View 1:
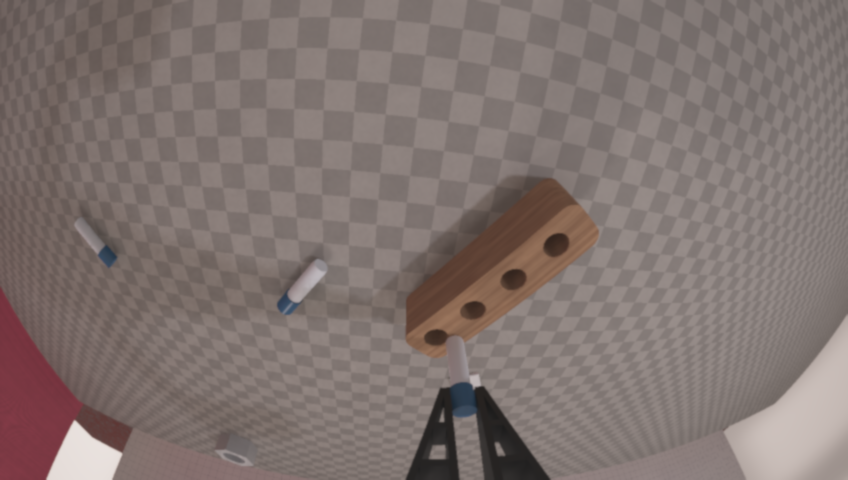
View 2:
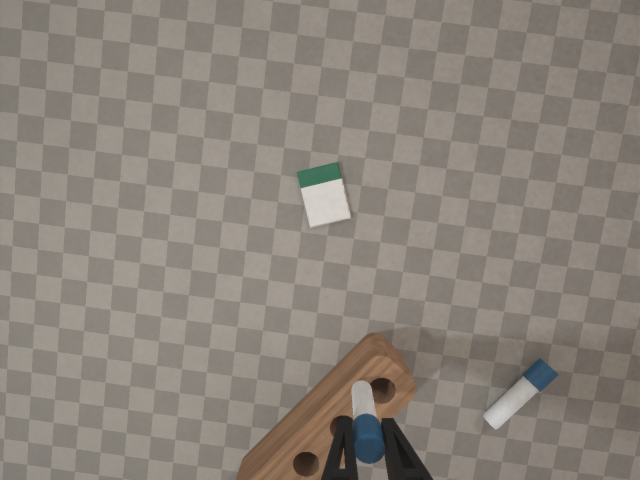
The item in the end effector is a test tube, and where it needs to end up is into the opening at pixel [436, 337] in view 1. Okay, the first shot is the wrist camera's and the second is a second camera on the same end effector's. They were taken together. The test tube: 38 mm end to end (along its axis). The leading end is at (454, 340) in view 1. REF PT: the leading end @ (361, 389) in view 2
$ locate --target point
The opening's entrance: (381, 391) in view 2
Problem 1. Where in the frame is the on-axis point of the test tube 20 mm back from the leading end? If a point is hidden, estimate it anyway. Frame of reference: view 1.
(459, 376)
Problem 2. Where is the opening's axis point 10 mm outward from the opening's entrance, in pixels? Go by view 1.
(437, 354)
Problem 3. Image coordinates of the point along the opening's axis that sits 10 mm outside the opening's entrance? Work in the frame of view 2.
(385, 404)
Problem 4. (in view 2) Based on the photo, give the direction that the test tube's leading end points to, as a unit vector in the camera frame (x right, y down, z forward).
[0.05, -0.10, 0.99]
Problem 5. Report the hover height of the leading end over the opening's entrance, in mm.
1.1
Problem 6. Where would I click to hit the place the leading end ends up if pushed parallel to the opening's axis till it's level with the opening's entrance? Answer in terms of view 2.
(361, 387)
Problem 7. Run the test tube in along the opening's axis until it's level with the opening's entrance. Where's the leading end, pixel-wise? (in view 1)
(454, 339)
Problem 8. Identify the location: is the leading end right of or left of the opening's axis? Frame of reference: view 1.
right
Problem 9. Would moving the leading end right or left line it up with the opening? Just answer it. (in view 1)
left
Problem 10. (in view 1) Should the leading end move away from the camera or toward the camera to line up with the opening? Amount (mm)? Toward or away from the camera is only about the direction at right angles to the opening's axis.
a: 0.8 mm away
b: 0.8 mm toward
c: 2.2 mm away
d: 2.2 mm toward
d
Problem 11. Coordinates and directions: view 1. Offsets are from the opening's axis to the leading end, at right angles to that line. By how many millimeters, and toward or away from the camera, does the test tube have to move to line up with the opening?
2.2 mm toward the camera.
